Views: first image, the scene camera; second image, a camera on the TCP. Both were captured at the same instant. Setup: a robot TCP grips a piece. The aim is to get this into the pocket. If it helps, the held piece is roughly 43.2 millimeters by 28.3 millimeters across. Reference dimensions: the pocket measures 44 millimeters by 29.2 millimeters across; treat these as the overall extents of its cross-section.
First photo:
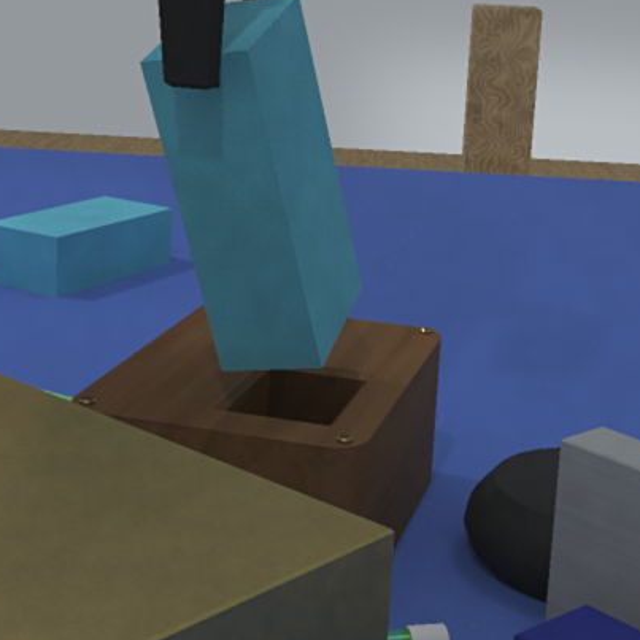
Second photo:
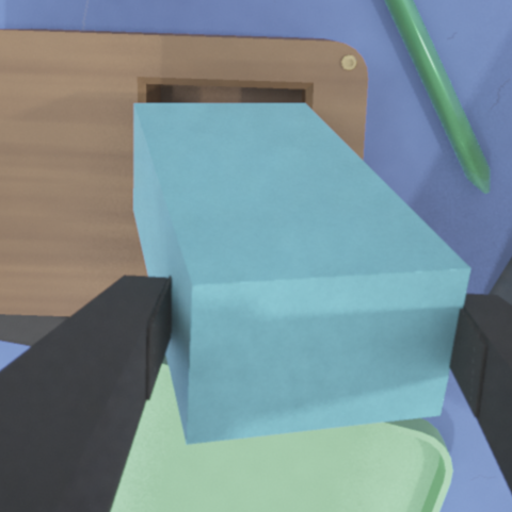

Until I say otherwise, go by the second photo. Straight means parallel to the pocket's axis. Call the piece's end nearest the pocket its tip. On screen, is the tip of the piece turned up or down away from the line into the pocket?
up
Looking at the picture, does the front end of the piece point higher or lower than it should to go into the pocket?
higher
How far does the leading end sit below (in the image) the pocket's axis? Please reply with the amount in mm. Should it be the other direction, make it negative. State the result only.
2
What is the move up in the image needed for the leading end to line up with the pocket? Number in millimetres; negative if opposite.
2
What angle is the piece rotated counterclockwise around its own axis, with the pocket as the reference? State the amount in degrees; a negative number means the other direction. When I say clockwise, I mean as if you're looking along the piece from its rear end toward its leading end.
-1.2
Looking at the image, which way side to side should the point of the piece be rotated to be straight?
Right
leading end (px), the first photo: (294,328)
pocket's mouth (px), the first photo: (297,390)
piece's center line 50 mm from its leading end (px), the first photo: (255,163)
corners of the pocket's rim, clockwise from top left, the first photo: (221,407), (270,361), (366,374), (326,422)
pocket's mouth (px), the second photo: (224,140)
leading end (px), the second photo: (219,156)
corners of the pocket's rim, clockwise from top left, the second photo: (144,84), (306,89), (301,194), (145,188)
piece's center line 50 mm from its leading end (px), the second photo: (267,245)
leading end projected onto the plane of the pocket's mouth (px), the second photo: (224,146)
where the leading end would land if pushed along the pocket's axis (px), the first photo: (291,389)
